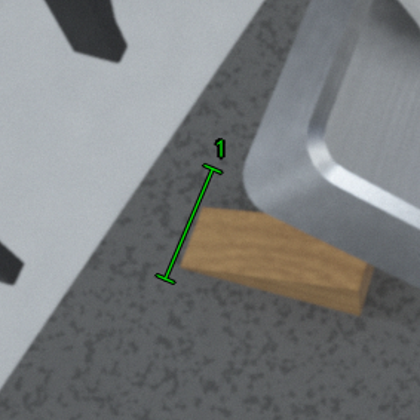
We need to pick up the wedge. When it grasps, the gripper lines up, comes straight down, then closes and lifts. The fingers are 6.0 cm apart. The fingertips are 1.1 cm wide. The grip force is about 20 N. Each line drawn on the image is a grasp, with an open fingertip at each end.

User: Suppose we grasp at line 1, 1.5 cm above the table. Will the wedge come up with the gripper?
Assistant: No
